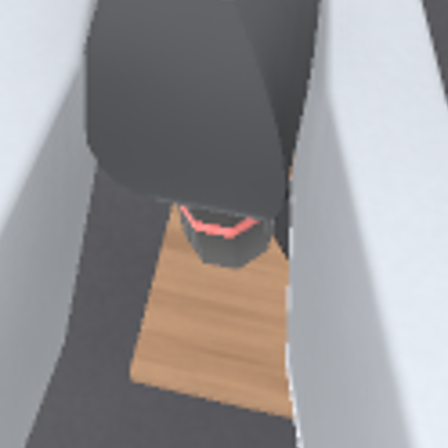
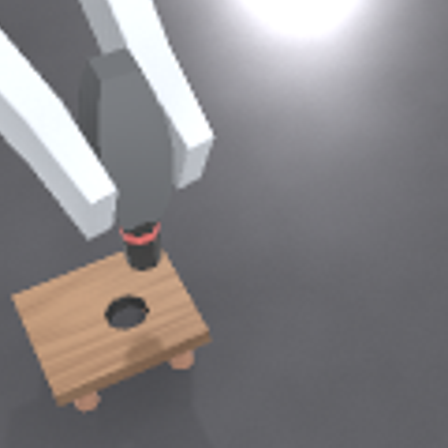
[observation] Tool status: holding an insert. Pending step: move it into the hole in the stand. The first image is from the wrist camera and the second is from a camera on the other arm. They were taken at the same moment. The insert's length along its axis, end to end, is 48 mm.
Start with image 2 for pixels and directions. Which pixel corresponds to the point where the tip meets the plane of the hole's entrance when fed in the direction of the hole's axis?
(150, 283)
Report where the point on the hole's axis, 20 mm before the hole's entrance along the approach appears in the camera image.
(106, 244)
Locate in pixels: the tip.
(143, 258)
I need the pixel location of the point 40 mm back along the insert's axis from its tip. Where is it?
(120, 102)
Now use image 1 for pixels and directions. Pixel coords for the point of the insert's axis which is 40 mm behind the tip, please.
(194, 3)
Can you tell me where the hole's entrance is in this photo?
(321, 220)
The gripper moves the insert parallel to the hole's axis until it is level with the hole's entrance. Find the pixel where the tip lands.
(229, 254)
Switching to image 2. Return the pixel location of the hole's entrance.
(126, 312)
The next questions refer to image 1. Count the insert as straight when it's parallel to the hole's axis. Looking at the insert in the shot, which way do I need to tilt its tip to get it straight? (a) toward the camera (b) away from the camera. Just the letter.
b
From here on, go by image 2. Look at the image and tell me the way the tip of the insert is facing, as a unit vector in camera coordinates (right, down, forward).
[0.01, 0.66, 0.75]
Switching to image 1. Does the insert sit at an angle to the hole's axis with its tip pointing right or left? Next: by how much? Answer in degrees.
right, 3.8°
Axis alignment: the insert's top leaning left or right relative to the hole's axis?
left
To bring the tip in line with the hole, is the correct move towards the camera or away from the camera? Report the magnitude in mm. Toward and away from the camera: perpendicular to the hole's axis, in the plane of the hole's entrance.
away, 4 mm
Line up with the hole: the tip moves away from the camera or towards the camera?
away
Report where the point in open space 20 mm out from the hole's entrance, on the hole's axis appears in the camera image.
(335, 137)
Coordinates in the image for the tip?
(230, 226)
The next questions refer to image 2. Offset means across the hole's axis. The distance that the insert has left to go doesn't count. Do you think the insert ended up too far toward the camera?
No
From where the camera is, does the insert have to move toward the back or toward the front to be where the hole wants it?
front
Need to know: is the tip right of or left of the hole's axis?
right
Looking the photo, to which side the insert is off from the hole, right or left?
Right
